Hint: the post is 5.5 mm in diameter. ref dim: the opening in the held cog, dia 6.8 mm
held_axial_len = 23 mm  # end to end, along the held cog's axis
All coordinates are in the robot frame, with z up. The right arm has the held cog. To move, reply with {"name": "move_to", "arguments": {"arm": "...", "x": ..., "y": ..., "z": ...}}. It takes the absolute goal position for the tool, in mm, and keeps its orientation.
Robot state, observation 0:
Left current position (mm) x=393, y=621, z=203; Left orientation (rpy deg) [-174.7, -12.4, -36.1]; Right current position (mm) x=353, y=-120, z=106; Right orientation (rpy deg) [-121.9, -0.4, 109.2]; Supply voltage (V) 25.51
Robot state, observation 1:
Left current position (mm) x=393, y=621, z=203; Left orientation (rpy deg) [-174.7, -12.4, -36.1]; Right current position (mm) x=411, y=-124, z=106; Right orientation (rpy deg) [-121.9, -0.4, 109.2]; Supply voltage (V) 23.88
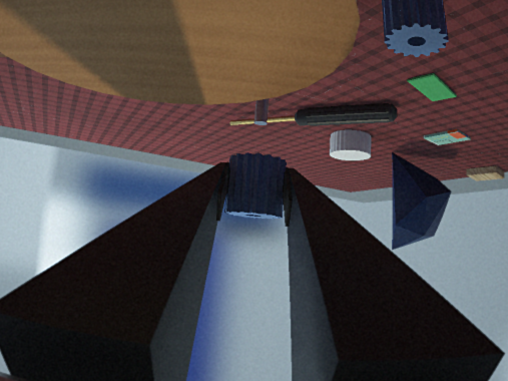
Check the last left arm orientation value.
[-174.7, -12.4, -36.1]
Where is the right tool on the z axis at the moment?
106 mm
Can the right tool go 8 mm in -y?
{"name": "move_to", "arguments": {"arm": "right", "x": 411, "y": -132, "z": 106}}
